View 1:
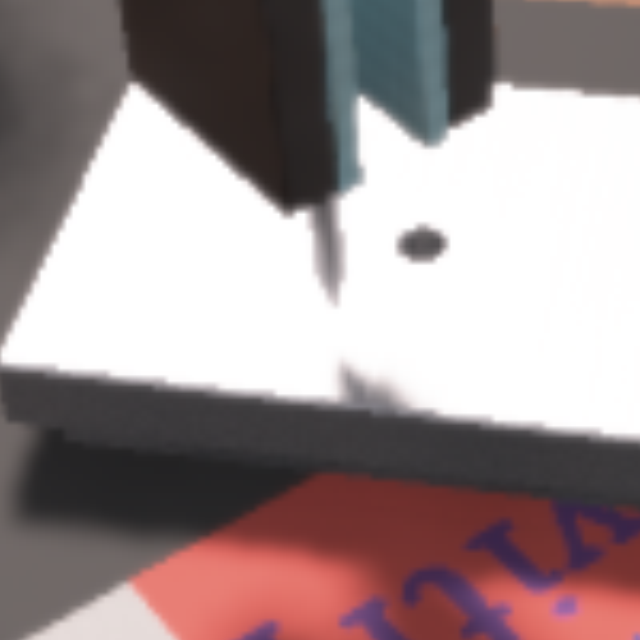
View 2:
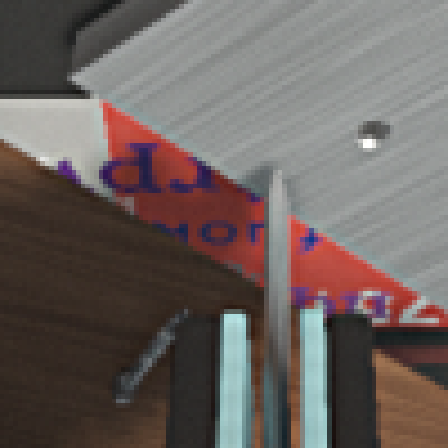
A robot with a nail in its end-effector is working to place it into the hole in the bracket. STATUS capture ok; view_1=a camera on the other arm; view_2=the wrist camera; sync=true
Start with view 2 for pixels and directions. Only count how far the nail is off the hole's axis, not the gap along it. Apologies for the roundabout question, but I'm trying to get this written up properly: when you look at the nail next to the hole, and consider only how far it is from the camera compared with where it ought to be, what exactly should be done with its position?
Move it closer to the camera
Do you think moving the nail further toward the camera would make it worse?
No
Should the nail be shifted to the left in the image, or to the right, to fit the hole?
It should be shifted to the right.
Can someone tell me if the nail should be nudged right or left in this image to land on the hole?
It should be nudged right.
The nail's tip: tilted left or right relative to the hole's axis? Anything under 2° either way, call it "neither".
neither
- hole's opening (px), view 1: [422, 243]
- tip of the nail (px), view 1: [334, 308]
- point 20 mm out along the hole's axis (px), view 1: [408, 41]
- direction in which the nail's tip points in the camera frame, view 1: [0.01, 0.78, 0.63]
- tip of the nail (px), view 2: [277, 170]
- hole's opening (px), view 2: [372, 133]
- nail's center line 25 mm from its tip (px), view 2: [276, 419]
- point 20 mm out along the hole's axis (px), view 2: [386, 319]
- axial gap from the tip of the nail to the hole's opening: 2.1 mm
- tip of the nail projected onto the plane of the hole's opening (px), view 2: [277, 153]
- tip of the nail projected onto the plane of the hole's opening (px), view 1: [336, 328]
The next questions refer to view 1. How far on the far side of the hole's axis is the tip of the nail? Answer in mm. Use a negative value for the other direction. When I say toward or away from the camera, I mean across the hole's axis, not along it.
-8.5
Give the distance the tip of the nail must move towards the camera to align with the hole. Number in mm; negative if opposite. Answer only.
-8.5
